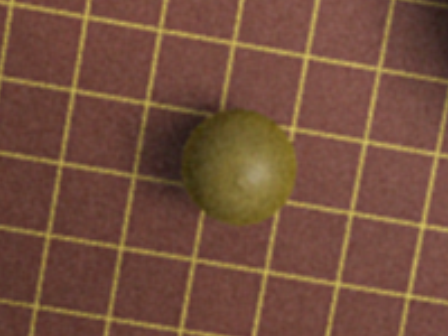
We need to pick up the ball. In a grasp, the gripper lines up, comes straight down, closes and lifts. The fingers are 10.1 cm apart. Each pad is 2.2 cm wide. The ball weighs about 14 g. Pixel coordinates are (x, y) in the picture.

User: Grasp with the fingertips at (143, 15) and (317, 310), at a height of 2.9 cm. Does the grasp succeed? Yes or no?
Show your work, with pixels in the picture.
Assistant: Way in: clear.
The fingers overlap it by 0.7 cm from their tips.
They meet a corner or a slope.
That's too steep for friction to hold.
Answer: No
